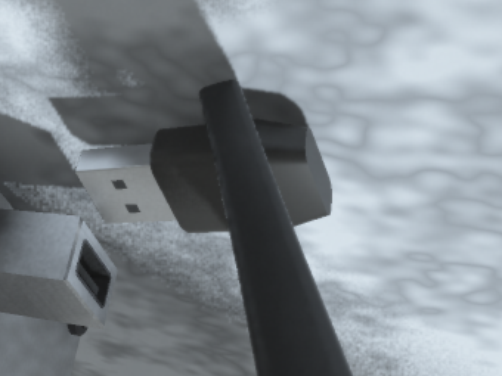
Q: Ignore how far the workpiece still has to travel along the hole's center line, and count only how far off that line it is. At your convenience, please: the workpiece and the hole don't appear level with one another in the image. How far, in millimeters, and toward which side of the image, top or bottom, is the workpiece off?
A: Toward the top, 13.1 mm

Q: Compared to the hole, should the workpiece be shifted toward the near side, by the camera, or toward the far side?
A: Toward the far side, 8.5 mm.

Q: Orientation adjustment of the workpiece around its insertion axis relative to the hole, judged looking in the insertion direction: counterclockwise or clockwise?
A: counterclockwise

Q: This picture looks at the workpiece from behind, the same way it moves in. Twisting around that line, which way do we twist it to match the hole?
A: Counterclockwise.

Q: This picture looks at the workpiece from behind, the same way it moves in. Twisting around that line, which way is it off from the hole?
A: Clockwise.

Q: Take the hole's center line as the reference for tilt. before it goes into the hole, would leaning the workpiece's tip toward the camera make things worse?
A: no

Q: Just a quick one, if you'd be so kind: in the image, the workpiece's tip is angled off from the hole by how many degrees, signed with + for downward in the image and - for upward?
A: +7.4°
